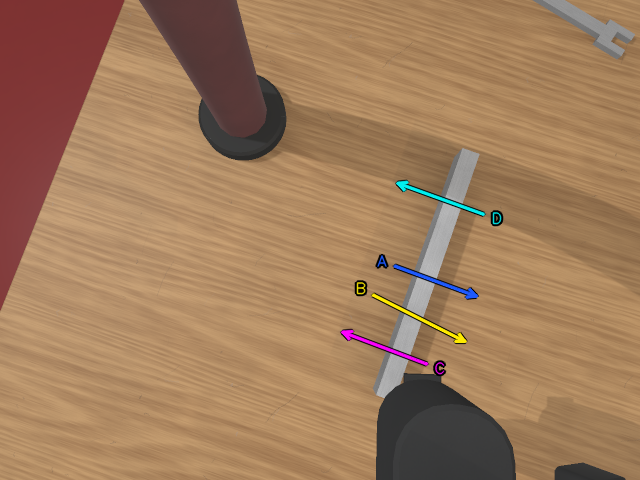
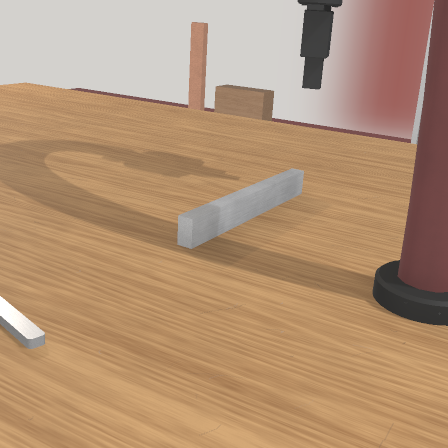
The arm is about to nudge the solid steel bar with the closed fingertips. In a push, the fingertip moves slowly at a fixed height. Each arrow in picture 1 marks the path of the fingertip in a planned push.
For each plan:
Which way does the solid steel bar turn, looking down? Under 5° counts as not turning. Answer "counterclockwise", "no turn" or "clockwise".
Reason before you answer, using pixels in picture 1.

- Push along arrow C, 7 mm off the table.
Center of mass: [425, 272]
Path: [426, 363] to [343, 332]
Looking along the push, its line passes 85 mm left of the center of mass.
Pushing on the left turns it clockwise.
Answer: clockwise
